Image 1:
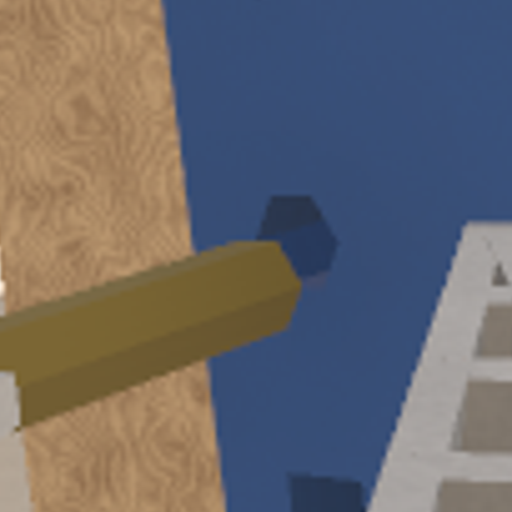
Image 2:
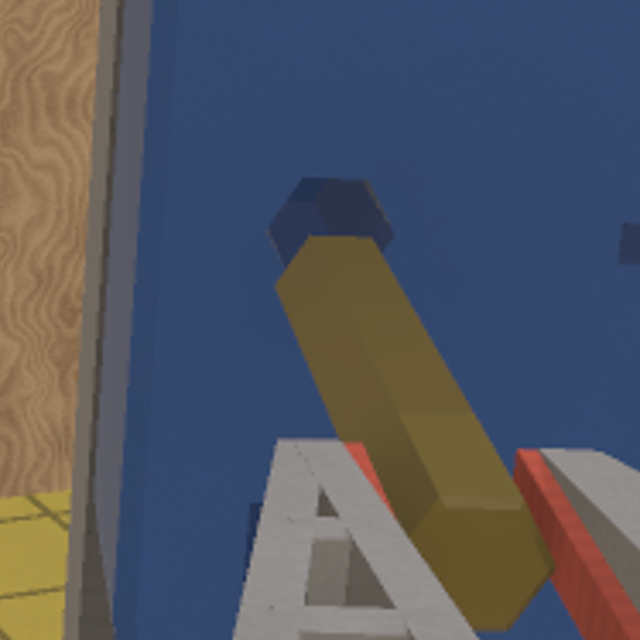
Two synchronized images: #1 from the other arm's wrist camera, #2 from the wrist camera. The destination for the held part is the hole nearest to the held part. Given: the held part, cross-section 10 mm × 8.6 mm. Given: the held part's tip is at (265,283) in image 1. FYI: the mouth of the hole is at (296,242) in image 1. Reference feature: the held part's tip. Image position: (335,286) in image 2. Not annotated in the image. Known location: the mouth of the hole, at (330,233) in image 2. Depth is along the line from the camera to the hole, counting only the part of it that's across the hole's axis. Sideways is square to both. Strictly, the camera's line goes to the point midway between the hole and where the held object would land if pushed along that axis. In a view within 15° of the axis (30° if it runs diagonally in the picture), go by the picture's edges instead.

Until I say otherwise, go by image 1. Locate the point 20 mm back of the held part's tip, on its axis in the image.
(127,331)
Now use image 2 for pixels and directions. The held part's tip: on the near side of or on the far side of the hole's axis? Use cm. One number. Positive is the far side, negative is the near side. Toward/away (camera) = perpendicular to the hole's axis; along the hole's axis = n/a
0.25
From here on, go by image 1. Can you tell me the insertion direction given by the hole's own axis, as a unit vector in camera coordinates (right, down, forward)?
[0.64, -0.17, 0.75]
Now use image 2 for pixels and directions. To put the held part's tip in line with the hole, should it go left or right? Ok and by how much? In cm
Right, 0.16 cm
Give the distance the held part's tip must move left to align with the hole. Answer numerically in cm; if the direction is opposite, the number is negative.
-0.16
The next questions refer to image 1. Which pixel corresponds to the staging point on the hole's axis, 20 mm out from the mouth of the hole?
(162,286)
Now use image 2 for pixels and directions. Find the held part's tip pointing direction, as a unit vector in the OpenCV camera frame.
[0.01, -0.31, 0.95]
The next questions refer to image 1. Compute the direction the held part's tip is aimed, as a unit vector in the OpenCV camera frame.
[0.64, -0.17, 0.75]
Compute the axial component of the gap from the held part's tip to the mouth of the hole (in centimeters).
0.52 cm
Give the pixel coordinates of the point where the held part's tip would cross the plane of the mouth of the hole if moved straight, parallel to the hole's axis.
(298,271)
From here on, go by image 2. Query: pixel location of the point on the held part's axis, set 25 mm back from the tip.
(386,388)
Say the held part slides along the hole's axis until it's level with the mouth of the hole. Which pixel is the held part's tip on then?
(325,267)
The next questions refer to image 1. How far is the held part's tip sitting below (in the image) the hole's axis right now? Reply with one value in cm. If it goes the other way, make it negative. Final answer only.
0.28
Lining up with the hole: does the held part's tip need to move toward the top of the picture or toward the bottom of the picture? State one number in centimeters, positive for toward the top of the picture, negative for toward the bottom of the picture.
0.28
